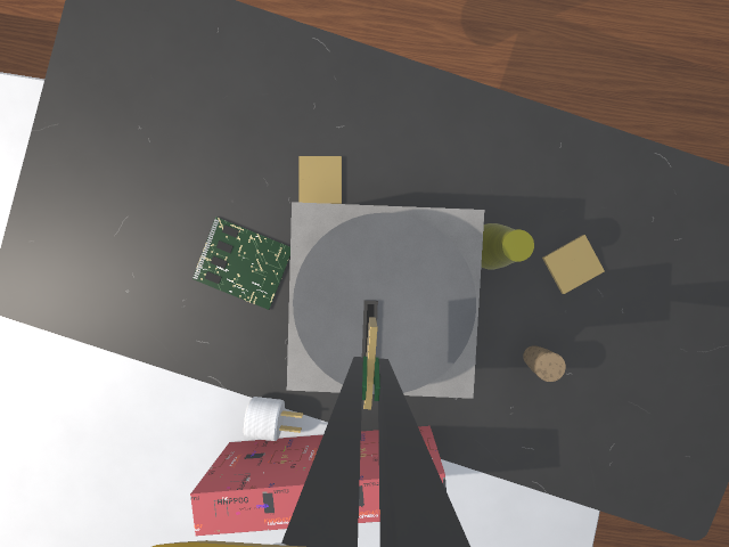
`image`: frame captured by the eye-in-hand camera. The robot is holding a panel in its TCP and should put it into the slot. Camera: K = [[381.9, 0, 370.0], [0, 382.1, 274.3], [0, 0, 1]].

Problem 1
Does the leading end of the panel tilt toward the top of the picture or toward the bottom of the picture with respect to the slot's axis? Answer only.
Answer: Down
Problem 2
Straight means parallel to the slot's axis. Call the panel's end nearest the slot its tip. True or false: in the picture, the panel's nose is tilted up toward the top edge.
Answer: False
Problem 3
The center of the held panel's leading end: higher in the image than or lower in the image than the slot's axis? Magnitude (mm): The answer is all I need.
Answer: 2.5 mm lower
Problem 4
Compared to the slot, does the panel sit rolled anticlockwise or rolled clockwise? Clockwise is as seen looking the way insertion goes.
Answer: Clockwise
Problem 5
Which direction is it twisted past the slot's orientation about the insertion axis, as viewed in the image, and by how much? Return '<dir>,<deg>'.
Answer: clockwise,2
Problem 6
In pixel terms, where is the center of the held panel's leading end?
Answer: [369, 351]
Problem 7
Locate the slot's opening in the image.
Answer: [369, 335]
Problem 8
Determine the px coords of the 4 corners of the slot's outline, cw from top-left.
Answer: [367, 304], [374, 304], [371, 365], [364, 365]
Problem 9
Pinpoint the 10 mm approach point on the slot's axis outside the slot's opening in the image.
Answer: [369, 338]
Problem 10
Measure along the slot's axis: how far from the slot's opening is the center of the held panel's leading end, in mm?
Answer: Unclear from nearly end-on: probably 9 to 34 mm. A look from the side would help.
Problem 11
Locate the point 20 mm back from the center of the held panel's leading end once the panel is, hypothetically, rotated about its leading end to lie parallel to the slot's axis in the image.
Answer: [369, 362]
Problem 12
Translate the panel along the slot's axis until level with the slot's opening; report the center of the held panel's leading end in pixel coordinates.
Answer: [370, 339]
